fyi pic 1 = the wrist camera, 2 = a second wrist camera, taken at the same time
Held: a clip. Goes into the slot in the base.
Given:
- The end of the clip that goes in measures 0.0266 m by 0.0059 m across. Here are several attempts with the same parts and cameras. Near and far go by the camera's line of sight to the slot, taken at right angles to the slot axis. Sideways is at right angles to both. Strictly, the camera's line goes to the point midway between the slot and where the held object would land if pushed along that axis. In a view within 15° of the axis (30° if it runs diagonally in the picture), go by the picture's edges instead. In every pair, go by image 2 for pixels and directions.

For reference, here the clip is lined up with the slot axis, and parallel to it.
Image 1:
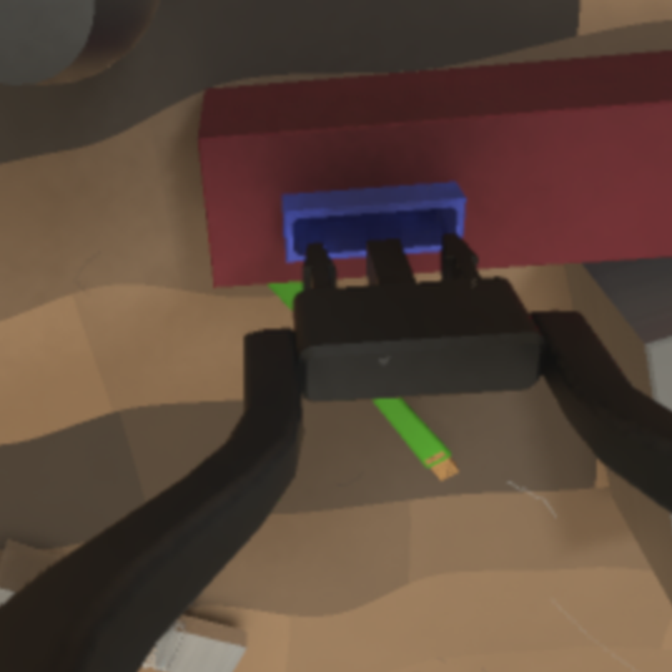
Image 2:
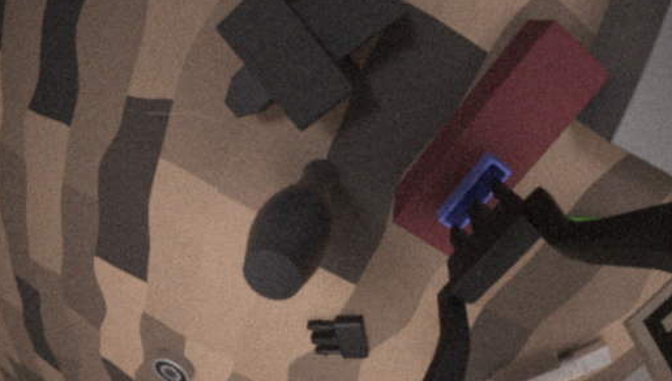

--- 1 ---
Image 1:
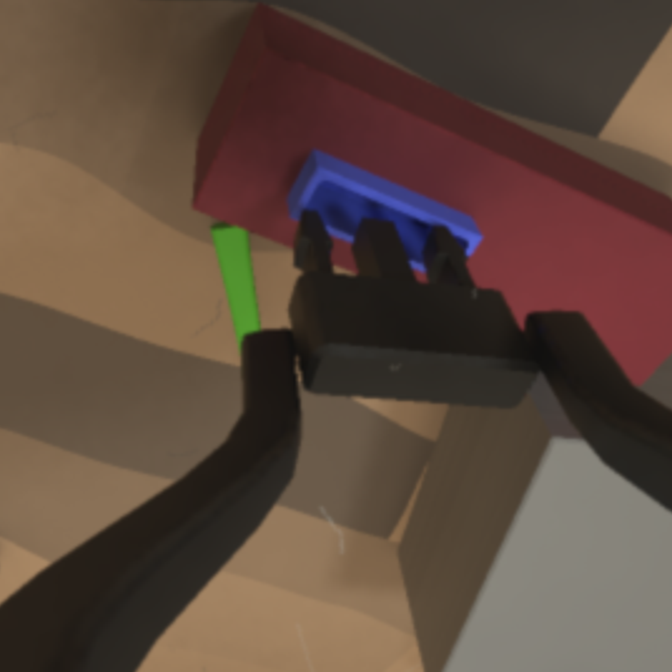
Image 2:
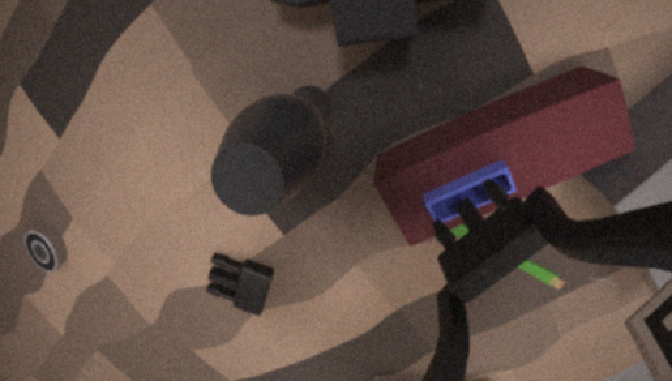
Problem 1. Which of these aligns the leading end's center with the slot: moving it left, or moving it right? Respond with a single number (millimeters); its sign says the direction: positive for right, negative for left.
3.0
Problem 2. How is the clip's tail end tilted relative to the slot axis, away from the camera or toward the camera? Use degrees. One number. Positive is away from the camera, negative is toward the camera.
5
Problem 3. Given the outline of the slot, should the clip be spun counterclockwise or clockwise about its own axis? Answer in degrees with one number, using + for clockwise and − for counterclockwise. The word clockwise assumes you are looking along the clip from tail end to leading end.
14
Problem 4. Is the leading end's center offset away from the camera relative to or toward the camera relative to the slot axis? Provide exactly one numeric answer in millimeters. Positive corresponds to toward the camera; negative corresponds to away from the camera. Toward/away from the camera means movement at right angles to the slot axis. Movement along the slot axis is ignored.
-0.9
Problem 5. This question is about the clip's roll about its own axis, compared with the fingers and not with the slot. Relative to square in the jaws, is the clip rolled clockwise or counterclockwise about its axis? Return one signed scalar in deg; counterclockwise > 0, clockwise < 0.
-15
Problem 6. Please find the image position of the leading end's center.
(465, 206)
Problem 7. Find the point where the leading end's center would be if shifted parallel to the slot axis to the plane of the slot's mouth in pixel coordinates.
(464, 202)
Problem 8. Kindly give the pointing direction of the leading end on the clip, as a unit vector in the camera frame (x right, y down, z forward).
[-0.17, -0.57, 0.80]

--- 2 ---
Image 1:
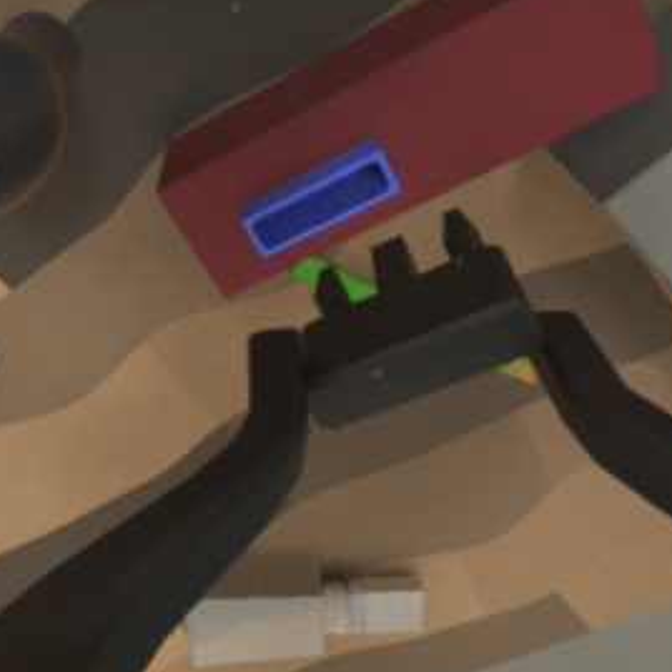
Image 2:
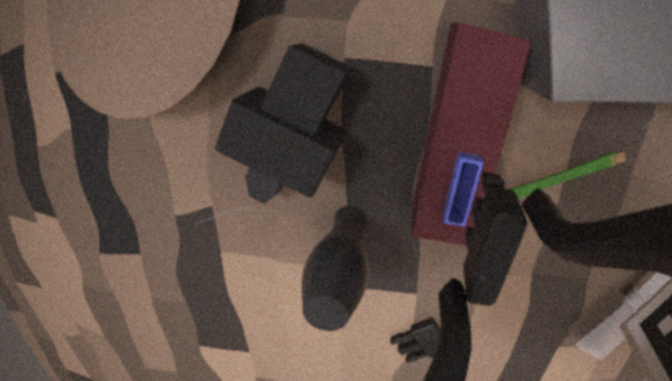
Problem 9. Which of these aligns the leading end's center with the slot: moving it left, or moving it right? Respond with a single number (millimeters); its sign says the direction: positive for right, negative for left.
-5.4
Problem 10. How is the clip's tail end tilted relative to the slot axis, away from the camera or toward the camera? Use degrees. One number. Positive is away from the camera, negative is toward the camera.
2
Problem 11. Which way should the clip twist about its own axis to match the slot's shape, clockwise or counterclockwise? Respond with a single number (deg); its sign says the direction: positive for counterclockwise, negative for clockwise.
-1
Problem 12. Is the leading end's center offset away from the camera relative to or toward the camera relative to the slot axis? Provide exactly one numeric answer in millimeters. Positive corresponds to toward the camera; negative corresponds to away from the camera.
8.5
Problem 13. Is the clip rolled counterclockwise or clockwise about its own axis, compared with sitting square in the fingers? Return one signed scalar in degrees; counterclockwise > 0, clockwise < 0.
25
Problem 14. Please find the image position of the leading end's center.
(481, 204)
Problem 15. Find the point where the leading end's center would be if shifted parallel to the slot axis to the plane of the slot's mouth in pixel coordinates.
(469, 171)
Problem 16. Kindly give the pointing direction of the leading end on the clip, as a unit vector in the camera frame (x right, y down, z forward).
[0.05, -0.58, 0.81]

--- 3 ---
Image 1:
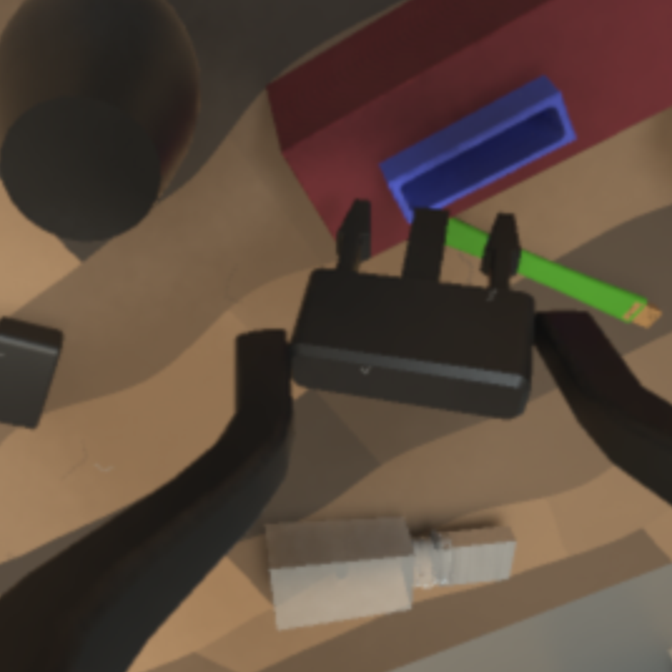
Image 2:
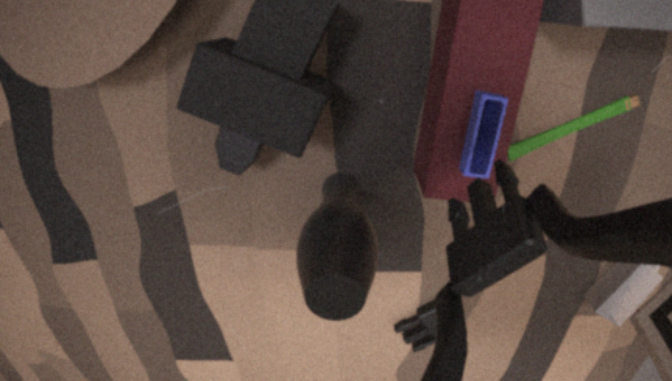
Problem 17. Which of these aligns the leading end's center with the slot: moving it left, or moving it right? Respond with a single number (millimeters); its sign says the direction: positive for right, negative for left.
6.3
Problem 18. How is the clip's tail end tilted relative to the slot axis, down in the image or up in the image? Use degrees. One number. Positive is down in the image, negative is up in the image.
21
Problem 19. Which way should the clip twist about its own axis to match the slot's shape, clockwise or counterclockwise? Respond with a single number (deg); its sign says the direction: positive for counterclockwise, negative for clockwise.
26
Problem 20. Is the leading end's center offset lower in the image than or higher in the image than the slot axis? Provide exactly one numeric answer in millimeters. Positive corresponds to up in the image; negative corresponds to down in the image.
-10.6
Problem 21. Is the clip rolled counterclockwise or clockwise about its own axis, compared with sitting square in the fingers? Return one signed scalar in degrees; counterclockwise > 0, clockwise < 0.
1
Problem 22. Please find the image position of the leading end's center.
(478, 184)
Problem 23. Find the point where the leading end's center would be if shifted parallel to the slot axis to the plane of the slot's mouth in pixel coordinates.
(466, 166)
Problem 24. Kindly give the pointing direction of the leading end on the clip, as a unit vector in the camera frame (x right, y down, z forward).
[-0.04, -0.82, 0.57]

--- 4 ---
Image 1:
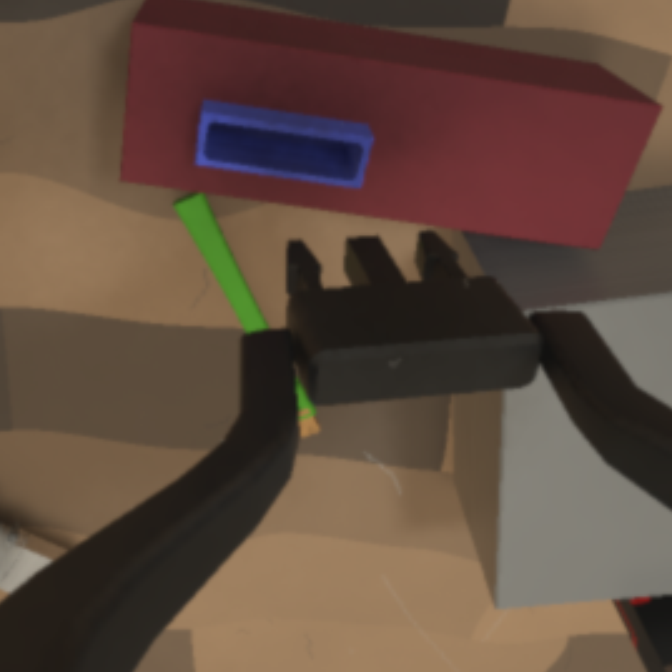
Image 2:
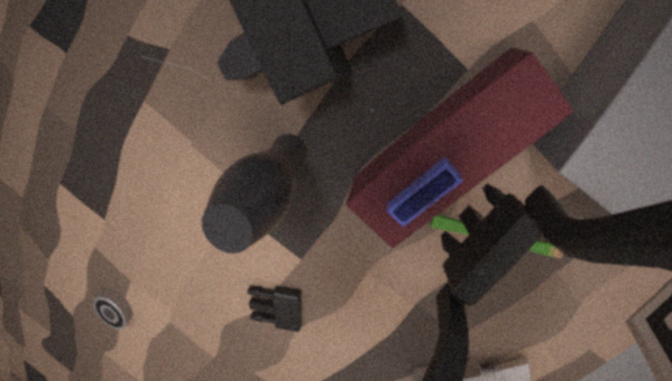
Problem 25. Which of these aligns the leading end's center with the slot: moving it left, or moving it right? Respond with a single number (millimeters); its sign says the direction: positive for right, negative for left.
-14.8
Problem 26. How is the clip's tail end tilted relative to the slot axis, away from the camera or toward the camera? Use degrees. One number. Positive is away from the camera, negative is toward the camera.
-4
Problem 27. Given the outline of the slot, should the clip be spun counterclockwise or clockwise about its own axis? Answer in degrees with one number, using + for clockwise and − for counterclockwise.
9
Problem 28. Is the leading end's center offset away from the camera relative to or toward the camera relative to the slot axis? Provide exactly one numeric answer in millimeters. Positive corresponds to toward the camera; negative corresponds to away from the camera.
0.0
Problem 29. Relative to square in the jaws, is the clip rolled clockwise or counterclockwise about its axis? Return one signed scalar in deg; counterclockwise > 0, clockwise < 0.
-4
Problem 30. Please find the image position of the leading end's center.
(469, 214)
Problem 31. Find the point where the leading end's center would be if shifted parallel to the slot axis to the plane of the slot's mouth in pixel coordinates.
(462, 189)
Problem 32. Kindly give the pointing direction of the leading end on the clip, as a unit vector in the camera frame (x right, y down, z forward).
[-0.10, -0.46, 0.88]

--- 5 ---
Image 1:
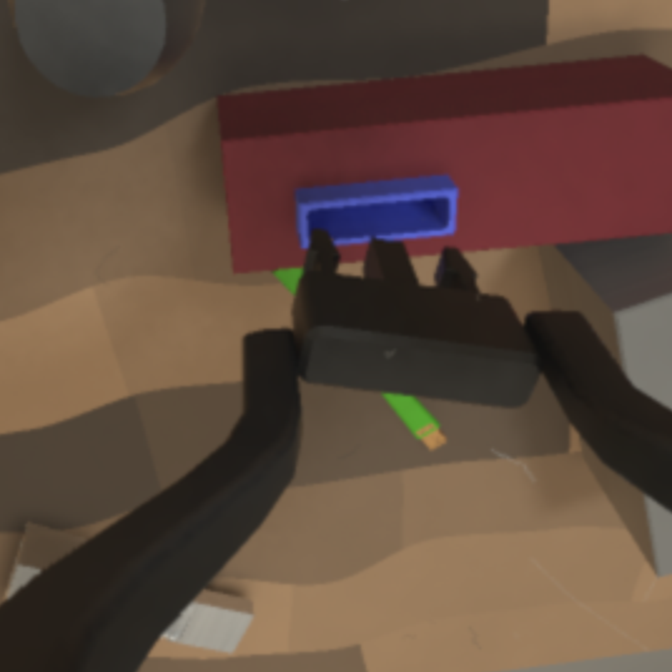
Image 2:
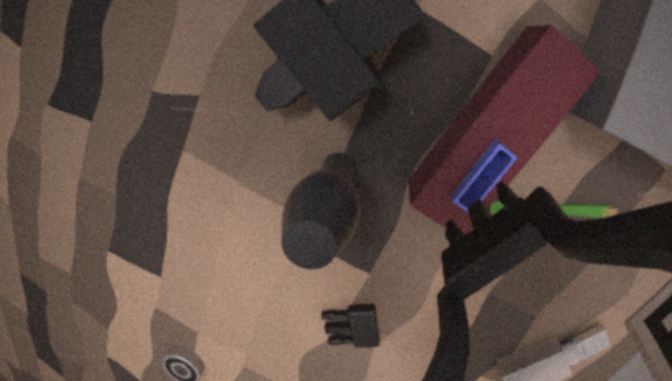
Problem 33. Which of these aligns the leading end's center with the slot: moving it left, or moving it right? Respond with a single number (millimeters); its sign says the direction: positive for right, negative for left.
6.9
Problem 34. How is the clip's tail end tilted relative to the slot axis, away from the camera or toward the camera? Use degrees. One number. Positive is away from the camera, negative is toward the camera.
1
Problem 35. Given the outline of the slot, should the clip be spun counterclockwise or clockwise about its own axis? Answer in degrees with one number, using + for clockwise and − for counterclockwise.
-13
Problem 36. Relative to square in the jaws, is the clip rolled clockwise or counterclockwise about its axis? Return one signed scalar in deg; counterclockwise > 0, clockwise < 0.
-13
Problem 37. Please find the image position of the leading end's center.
(478, 208)
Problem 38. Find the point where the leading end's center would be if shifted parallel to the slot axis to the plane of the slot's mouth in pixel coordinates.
(465, 180)
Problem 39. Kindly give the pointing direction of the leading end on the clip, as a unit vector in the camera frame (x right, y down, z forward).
[0.01, -0.54, 0.84]
